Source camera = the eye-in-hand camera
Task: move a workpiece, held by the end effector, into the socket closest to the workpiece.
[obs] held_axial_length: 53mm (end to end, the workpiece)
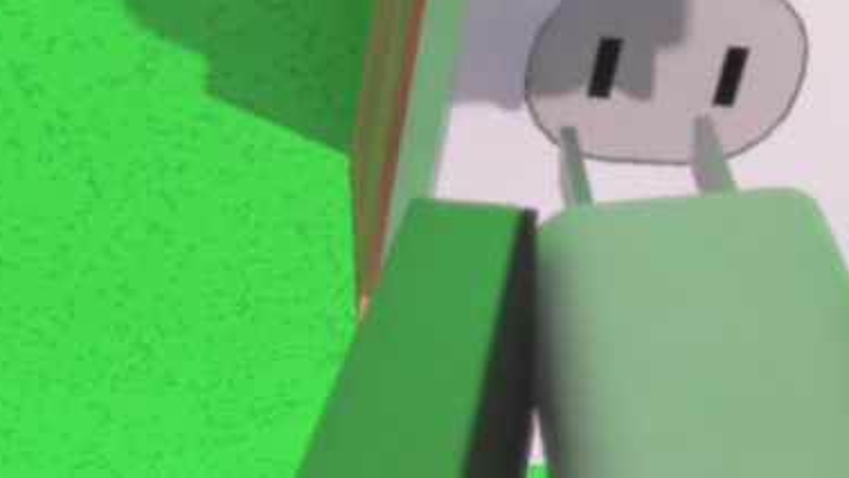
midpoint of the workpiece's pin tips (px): (633, 145)
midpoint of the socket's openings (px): (668, 72)
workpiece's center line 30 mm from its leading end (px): (704, 387)
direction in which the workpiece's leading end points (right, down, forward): [-0.17, -0.48, 0.86]
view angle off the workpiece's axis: 39.8 degrees
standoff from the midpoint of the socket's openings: 6.8 mm
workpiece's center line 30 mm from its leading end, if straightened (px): (704, 387)
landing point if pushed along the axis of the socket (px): (620, 102)
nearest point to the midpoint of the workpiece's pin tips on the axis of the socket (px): (683, 115)

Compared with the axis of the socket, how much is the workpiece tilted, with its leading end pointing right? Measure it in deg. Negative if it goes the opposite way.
0.0

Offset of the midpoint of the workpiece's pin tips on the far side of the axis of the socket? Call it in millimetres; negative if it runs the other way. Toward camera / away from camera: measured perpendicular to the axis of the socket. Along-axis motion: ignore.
1.6

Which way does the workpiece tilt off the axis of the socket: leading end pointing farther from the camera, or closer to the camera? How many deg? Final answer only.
0.0 degrees

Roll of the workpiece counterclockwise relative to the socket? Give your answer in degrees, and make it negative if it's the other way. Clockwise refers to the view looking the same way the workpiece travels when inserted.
9.7

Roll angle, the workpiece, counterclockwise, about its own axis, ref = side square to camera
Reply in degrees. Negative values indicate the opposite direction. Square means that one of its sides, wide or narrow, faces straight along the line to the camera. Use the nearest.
-15.3
